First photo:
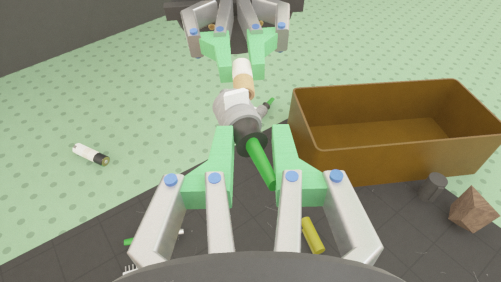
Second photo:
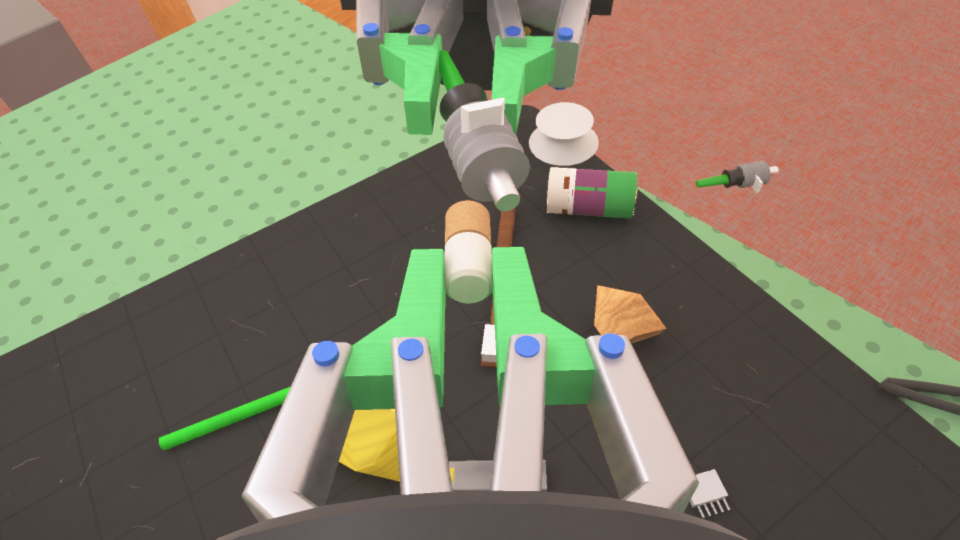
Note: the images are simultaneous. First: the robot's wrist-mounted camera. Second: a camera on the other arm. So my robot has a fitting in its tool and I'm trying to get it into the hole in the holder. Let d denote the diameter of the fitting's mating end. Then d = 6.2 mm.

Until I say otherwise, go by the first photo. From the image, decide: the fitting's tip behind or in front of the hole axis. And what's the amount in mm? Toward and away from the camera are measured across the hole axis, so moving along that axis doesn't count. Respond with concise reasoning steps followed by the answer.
The first photo: tip at (224, 93), hole at (244, 95)
The second photo: tip at (508, 202), hole at (467, 216)
Let g be the gap along the axis, d the offset away from the first photo's camera, and s the offset to the right in the first photo
s ≈ -9.8 mm
In the first photo it looks -1.9 mm out along the axis: 0.7 g + 0.71 d + 0.03 s = -1.9
In the second photo it looks 3.3 mm out along the axis: 0.64 g - 0.77 d - 0.01 s = 3.3
Solving: g = 1.0 mm, d = -3.3 mm
So: In front, 3.3 mm

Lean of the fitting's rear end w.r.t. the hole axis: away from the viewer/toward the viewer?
Toward

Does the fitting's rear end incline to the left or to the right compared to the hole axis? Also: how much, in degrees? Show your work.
Tip at (224, 93)
50 mm back along its center line: (263, 165)
If it were straight, that would be at (229, 182)
The difference has a component of 34.5 px to the right
At about 2.56 px/mm, that's 34.5 / 2.56 = 13.5 mm
Its rear end leans asin(13.5 / 50) = 16° that way, so its tip points to the left
So: Right, 16°
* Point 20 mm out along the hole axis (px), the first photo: (247, 125)
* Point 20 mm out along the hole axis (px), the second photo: (466, 168)
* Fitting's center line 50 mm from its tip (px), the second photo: (452, 80)
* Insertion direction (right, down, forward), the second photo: [0.02, 0.71, -0.71]
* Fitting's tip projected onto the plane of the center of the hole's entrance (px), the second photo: (508, 205)
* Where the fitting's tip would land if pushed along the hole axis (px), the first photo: (224, 92)

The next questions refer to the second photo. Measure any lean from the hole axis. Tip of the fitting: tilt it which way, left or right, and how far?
15° to the left

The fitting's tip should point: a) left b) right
a

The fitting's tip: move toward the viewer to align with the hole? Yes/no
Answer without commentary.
No
